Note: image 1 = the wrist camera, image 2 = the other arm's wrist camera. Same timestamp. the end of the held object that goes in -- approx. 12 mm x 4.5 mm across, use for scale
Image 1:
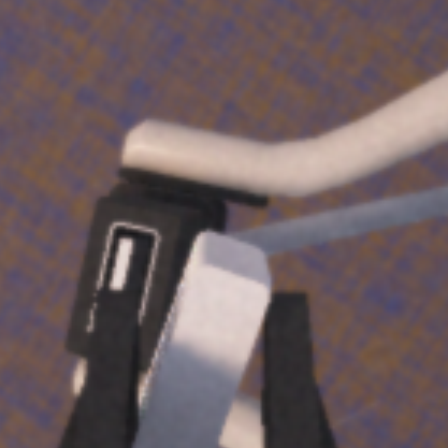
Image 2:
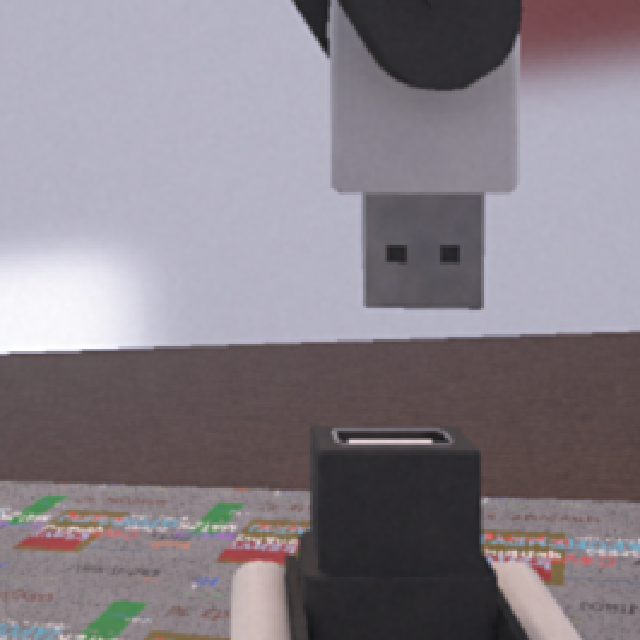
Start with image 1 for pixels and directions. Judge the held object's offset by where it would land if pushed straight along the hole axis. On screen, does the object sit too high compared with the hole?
No
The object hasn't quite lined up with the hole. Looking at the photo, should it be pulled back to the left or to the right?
It should be pulled back to the left.
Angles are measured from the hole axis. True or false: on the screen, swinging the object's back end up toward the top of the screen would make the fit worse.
False
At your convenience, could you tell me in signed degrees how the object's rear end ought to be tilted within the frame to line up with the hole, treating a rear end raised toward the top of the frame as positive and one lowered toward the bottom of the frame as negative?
+3°
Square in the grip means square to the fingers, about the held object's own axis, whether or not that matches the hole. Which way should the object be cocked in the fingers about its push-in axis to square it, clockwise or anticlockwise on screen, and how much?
anticlockwise, 19°
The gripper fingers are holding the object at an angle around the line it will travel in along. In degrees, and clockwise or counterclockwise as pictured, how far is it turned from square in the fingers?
19 degrees, clockwise
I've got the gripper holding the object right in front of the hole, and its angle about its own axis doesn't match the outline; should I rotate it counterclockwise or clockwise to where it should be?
Rotate it 8° counterclockwise.
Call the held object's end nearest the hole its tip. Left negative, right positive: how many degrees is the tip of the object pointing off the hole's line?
-9°
